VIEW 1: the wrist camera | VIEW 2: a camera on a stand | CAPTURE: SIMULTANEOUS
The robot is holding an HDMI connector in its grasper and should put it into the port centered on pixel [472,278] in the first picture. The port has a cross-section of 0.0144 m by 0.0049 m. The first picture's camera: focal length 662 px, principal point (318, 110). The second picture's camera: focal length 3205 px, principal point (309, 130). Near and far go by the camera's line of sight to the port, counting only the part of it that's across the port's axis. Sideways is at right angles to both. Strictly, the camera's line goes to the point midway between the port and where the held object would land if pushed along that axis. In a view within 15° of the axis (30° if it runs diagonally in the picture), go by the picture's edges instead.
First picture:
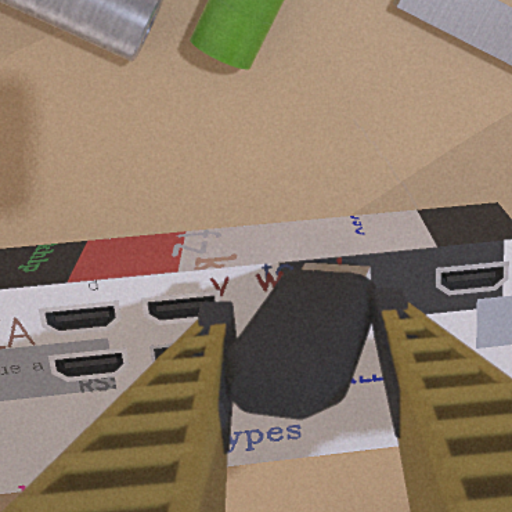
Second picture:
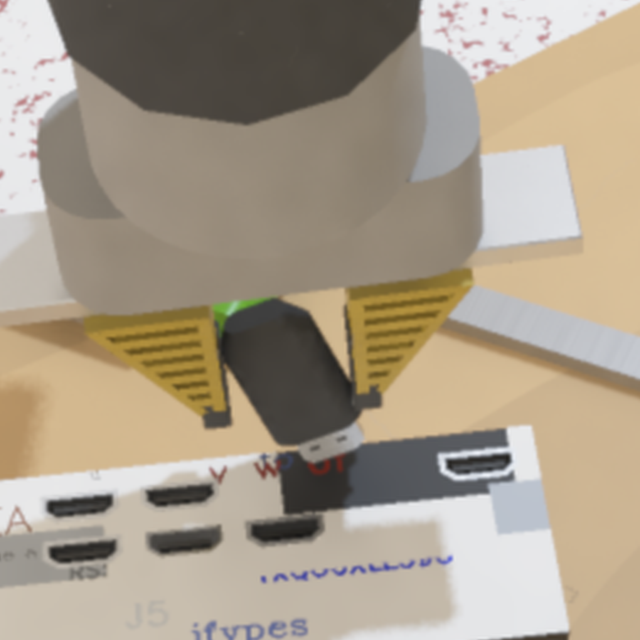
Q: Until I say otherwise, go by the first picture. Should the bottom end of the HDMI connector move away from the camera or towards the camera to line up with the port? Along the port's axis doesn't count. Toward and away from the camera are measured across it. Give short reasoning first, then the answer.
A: The first picture: tip at (338, 274), port at (472, 278)
The second picture: tip at (334, 448), port at (479, 464)
Let g be the gap along the axis, d the offset away from the first picture's camera, and s the offset to the right in the first picture
s ≈ -26.4 mm
In the first picture it looks -14.2 mm out along the axis: 0.59 g + 0.8 d + 0.12 s = -14.2
In the second picture it looks 3.0 mm out along the axis: 0.59 g - 0.72 d + 0.37 s = 3.0
Solving: g = 2.5 mm, d = -15.7 mm
So: Away
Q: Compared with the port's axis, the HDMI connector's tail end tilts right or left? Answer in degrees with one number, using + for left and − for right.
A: 16
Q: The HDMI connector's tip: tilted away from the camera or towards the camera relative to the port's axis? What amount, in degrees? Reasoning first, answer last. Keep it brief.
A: Tip at (338, 274)
30 mm back along its center line: (298, 348)
If it were straight, that would be at (360, 367)
The difference has a component of 33.6 px towards the camera
At about 5.0 px/mm, that's 33.6 / 5.0 = 6.7 mm
Its tail end leans asin(6.7 / 30) = 13° that way, so its tip points away from the camera
So: 13 degrees away
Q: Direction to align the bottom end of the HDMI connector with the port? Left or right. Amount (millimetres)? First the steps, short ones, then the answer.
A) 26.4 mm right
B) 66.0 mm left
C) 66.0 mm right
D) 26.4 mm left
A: Tip at (338, 274), port at (472, 278)
Gap along the axis ≈ 2.7 mm
Pushed straight in, it lands at (336, 267)
Its miss has a component of 120.3 px left
Scale that way ≈ 4.56 px/mm
Offset = 120.3 / 4.56 = 26.4 mm
So: A
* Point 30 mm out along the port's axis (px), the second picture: (479, 377)
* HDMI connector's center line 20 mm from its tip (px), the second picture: (298, 389)
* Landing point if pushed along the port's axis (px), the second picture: (335, 455)
